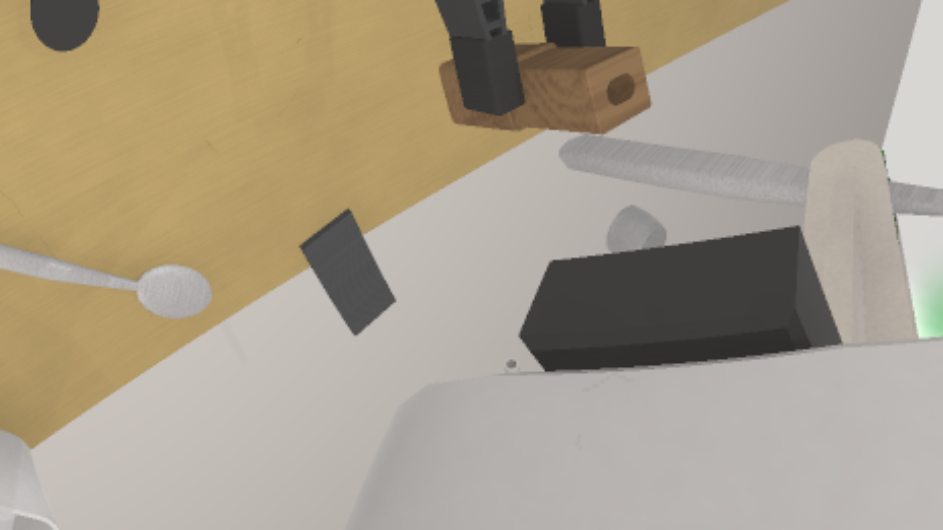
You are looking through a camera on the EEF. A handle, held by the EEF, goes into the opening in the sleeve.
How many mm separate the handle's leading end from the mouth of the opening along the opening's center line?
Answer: 11 mm

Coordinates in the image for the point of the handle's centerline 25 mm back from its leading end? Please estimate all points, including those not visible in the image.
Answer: (650, 163)

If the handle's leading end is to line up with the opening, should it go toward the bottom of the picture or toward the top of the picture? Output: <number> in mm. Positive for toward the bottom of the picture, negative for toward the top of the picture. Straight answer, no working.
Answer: -16

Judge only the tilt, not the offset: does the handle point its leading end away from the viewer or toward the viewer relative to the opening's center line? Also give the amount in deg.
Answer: 0.3° away

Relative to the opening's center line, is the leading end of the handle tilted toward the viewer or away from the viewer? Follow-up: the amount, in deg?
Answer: 0.3° away

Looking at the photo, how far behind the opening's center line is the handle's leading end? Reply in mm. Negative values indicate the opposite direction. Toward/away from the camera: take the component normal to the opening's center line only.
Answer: -29

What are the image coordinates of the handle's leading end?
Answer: (567, 149)

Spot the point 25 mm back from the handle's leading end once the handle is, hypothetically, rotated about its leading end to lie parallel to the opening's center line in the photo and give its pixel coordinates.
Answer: (650, 159)

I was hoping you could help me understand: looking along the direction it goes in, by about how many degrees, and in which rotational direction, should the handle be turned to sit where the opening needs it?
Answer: 11.3° clockwise

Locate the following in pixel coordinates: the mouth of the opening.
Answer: (621, 89)

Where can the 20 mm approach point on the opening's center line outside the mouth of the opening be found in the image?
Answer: (679, 91)

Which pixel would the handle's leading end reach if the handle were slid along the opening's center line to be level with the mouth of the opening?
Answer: (536, 145)
